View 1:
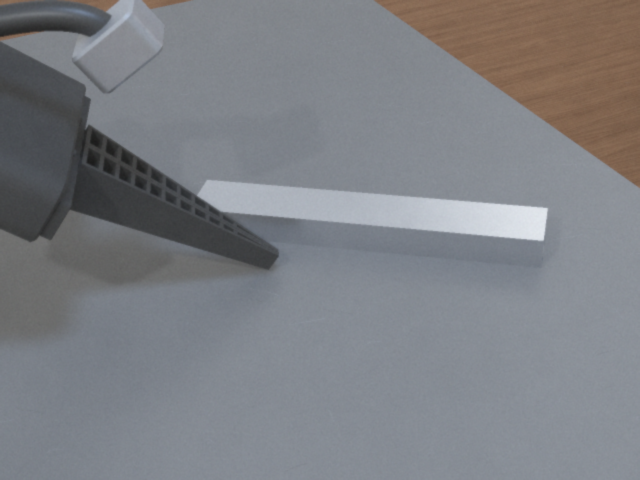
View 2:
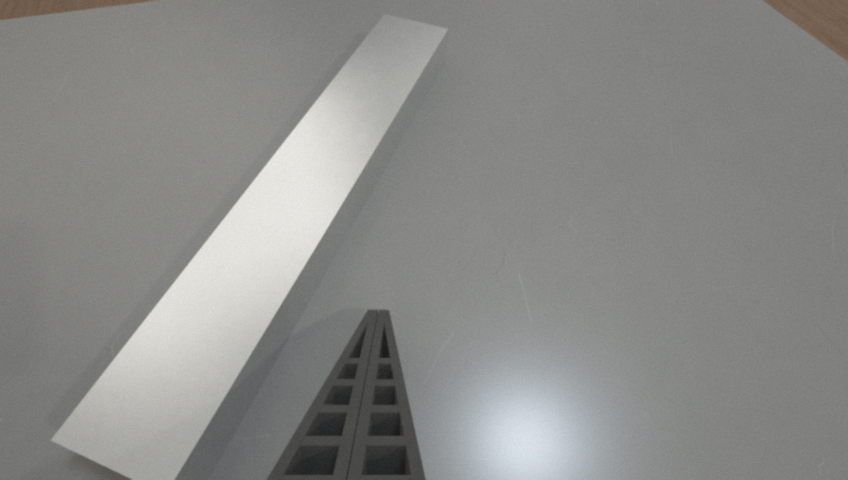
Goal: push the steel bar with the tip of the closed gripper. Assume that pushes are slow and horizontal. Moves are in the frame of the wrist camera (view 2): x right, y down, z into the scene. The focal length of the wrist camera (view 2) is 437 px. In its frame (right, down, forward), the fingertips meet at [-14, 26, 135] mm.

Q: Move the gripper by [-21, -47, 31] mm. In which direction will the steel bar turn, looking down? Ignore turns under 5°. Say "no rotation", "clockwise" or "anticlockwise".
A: no rotation
